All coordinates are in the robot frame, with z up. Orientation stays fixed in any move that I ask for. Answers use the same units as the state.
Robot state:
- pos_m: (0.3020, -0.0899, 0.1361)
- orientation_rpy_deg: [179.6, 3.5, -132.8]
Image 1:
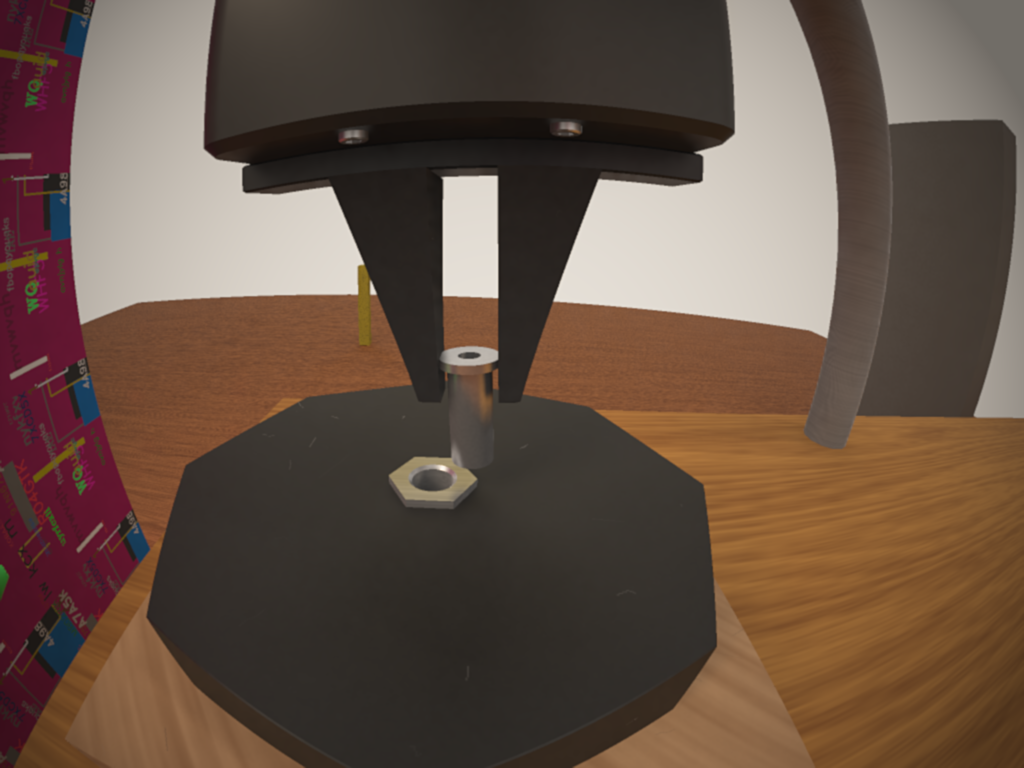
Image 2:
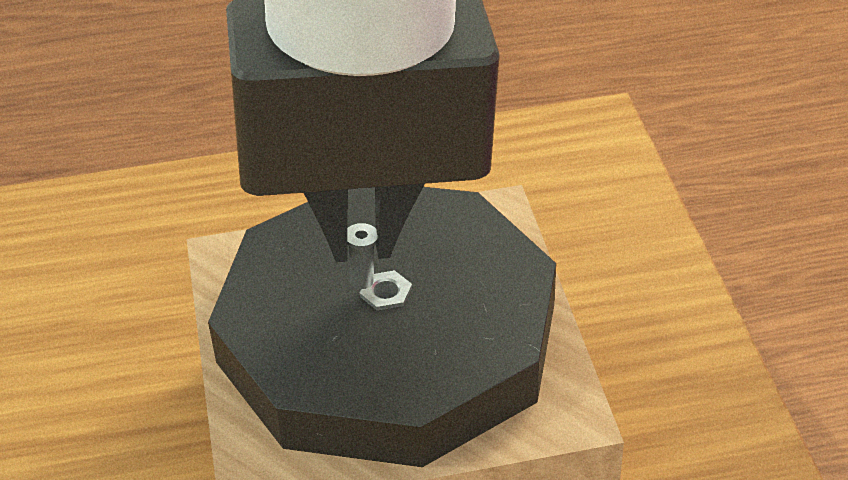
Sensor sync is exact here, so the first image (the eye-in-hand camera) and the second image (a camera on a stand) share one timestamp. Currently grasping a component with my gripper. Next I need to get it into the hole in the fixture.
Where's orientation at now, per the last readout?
[179.6, 3.5, -132.8]
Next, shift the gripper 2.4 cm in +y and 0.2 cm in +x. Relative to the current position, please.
(0.0020, 0.0240, 0.0000)
